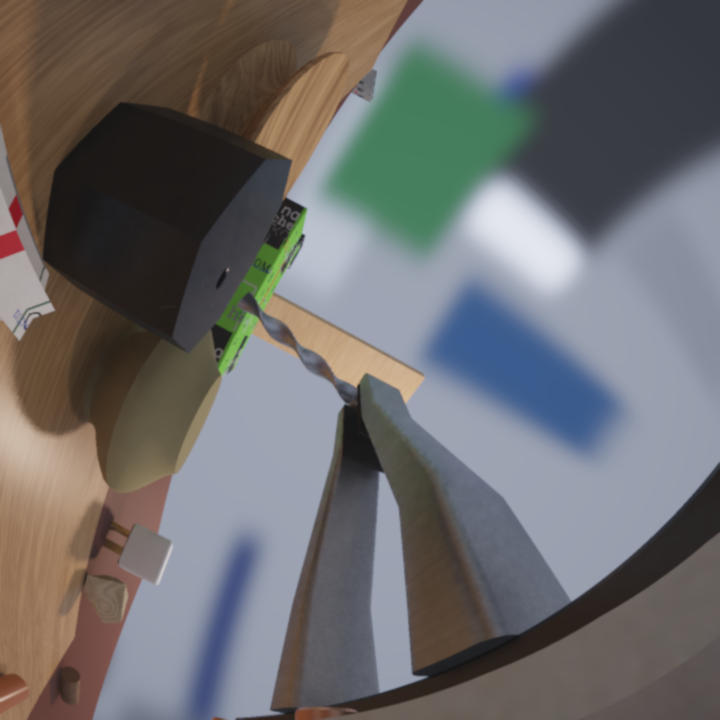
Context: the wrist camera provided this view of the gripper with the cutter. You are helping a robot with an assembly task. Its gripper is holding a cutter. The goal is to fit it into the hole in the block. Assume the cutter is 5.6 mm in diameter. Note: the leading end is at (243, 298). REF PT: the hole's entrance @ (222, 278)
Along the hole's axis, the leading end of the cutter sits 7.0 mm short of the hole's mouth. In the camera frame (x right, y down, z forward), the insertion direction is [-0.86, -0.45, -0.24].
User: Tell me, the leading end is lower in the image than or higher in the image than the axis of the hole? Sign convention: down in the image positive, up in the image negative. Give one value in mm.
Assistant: 2.2
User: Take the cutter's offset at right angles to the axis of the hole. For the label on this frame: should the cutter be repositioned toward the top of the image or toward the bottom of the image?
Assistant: Top
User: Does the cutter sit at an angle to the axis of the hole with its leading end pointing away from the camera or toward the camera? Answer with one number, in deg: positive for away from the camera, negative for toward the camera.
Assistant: 3.6
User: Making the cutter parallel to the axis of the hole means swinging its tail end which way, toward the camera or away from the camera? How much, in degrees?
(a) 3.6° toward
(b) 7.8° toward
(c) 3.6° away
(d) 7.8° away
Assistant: c
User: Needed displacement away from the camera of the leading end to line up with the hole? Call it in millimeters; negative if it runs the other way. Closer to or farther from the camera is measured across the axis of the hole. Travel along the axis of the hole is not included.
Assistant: -5.2
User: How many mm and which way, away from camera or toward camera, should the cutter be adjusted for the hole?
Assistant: 5.2 mm toward the camera.
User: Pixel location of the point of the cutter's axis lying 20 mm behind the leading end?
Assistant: (294, 345)
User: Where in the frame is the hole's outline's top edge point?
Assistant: (227, 268)
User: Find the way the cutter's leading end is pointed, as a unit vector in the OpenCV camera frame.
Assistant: [-0.73, -0.66, -0.17]
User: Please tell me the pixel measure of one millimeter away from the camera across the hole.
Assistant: 0.8
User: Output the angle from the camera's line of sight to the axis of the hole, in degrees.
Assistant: 76.5
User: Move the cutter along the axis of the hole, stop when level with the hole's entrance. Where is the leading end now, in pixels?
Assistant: (222, 287)
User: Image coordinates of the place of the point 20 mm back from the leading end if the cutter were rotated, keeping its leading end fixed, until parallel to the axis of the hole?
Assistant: (304, 330)
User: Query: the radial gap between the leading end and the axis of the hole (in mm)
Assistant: 5.7
